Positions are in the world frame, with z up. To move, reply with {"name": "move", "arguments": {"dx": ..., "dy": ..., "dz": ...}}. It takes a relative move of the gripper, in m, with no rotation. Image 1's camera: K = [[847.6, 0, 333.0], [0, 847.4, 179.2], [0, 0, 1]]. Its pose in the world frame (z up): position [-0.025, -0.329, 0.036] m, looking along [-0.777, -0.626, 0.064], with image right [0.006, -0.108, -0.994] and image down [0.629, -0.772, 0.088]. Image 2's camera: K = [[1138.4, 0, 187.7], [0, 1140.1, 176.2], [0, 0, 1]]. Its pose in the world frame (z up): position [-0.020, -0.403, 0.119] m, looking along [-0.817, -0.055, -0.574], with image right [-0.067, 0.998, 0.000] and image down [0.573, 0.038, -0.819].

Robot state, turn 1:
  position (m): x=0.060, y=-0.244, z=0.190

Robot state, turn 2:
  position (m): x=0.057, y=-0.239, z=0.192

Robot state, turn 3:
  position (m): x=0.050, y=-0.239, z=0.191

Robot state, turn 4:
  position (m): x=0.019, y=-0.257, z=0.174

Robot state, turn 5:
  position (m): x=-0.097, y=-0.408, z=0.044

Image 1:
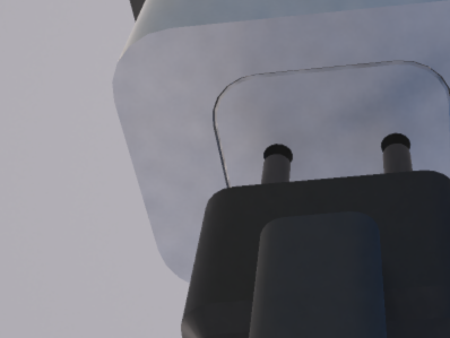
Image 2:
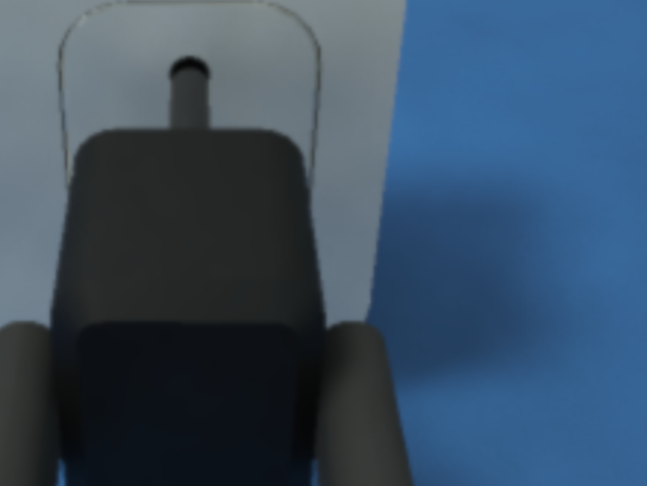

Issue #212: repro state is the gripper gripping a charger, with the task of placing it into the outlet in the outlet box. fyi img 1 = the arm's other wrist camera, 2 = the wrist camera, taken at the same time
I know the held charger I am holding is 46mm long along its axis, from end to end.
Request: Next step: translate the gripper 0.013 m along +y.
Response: {"name": "move", "arguments": {"dx": 0.000, "dy": 0.013, "dz": 0.000}}

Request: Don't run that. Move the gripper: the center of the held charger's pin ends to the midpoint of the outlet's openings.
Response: {"name": "move", "arguments": {"dx": -0.002, "dy": 0.000, "dz": 0.000}}
